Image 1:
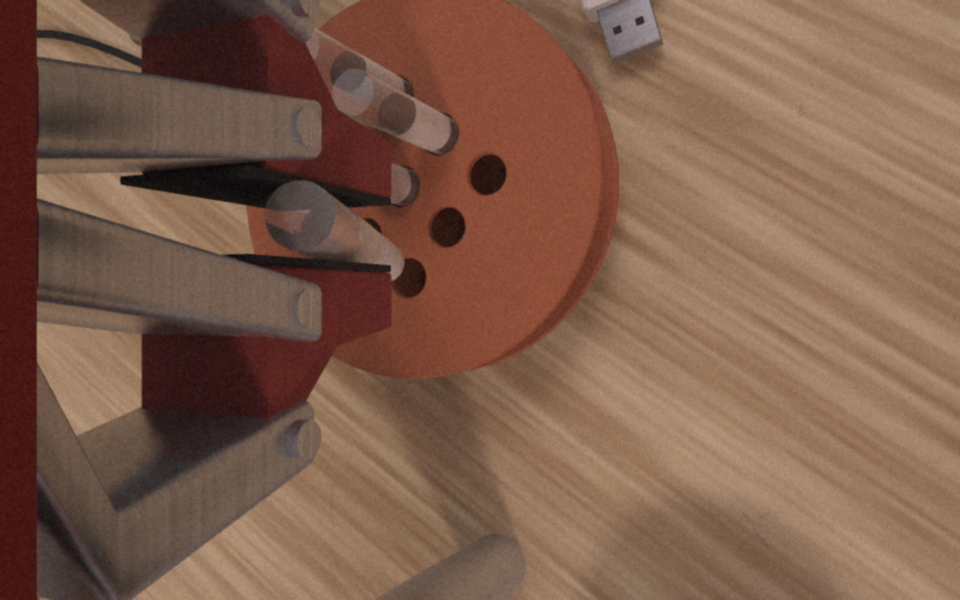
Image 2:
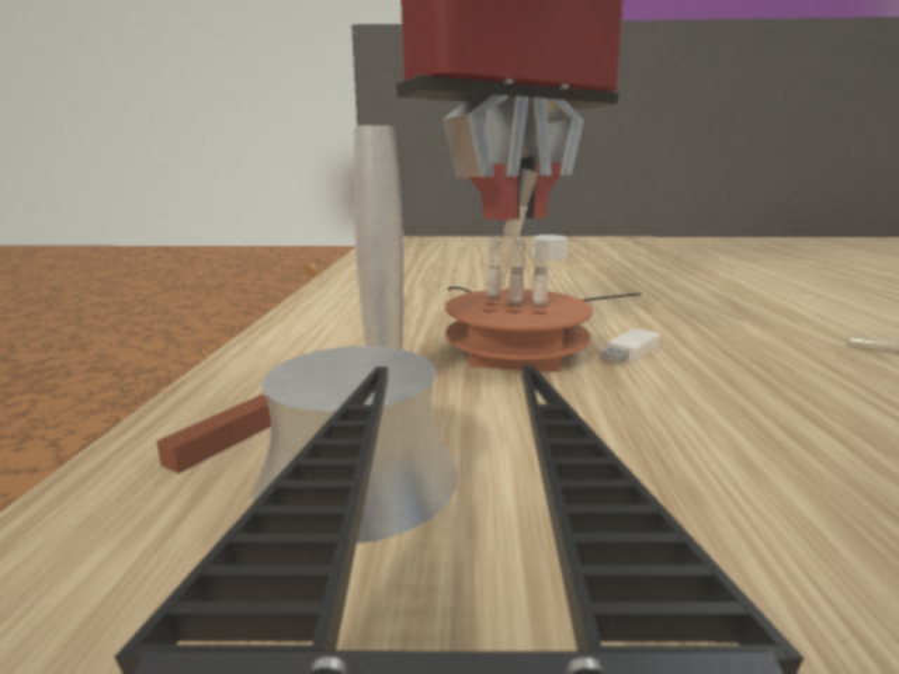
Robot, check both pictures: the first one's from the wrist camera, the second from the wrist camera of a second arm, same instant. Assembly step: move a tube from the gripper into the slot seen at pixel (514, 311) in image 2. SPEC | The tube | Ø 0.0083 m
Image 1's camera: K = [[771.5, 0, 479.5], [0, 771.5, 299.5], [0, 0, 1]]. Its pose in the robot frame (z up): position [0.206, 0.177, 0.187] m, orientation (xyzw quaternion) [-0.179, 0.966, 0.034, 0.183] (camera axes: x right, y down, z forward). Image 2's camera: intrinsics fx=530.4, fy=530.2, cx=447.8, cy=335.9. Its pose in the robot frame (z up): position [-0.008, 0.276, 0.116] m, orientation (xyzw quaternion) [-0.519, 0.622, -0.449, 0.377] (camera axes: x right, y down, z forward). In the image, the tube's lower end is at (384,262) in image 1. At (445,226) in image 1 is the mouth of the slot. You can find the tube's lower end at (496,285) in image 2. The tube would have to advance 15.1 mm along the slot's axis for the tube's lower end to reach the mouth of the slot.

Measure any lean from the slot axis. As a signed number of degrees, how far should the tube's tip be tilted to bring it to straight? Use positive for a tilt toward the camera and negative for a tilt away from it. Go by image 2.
+14.8°
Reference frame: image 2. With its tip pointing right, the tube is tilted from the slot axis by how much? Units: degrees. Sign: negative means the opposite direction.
-13.6
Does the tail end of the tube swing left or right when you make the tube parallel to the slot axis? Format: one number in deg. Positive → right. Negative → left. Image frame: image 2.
-13.6
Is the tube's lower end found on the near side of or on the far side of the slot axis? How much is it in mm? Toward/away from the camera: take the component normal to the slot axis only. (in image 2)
far side, 0.4 mm
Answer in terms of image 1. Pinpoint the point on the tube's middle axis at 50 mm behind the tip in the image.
(329,232)
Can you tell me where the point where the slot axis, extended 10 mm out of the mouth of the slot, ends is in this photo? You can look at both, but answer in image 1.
(426,222)
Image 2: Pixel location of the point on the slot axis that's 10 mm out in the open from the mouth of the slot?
(514,294)
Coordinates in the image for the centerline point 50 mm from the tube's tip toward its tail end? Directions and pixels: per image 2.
(520,202)
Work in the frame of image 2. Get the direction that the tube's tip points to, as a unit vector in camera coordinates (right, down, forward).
[-0.20, 0.81, 0.55]
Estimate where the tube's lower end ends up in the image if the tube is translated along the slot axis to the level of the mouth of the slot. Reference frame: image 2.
(495,310)
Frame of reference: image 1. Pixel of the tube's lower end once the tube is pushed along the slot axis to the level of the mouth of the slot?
(417,265)
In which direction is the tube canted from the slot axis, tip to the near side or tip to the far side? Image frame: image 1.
far side
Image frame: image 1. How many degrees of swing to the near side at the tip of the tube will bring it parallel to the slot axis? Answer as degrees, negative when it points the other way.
+19.4
